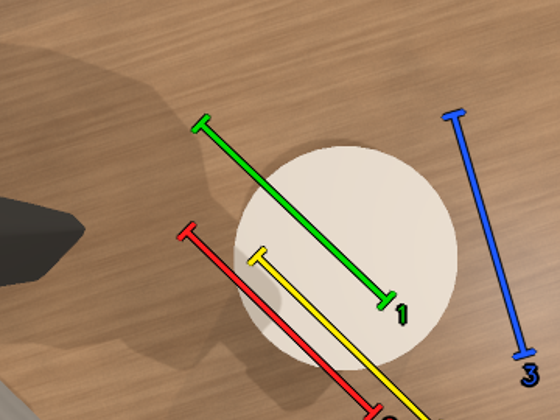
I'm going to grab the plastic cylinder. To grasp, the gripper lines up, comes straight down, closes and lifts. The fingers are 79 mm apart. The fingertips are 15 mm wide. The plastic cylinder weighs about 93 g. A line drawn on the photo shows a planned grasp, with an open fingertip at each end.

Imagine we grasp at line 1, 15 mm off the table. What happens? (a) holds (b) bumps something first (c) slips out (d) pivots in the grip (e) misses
b
